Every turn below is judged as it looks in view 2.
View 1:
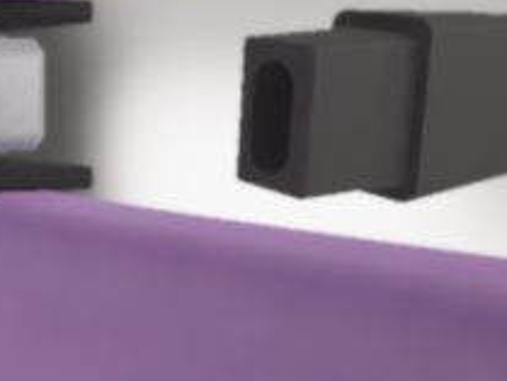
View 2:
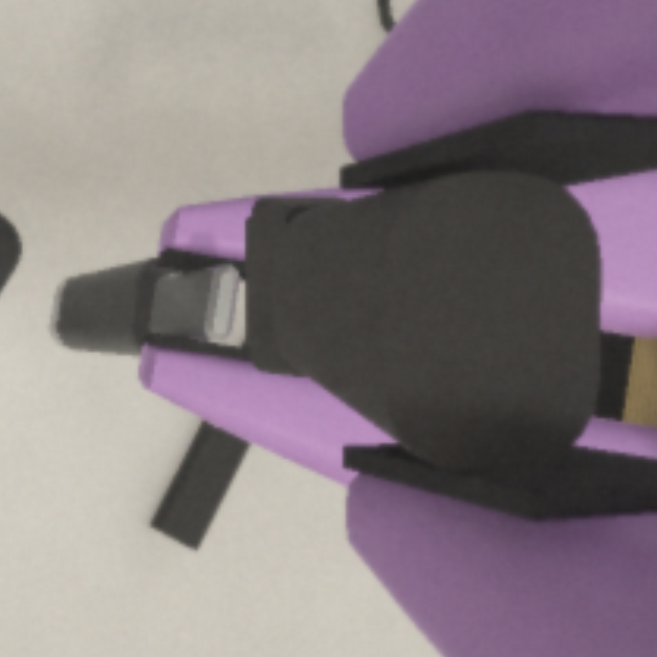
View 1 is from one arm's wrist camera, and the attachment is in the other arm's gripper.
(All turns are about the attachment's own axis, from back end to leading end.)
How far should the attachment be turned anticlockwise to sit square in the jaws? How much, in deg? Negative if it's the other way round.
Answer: 0

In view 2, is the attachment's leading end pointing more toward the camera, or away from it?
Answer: away
